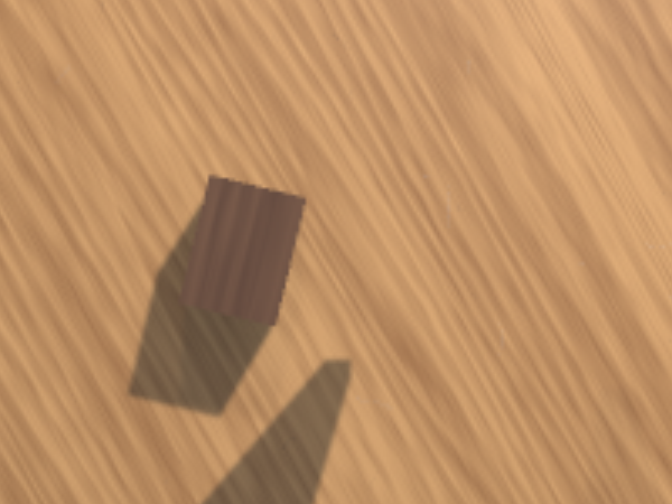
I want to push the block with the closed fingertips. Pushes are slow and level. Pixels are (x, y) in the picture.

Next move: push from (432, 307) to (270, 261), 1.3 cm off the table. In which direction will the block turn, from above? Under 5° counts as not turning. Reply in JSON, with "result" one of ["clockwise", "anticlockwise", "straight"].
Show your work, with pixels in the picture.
In the picture, it goes mostly left.
The center of mass is at (243, 252).
The push's line passes through the center of mass.
Pushing left, through the center of mass, slides it with almost no turn.
Answer: {"result": "straight"}
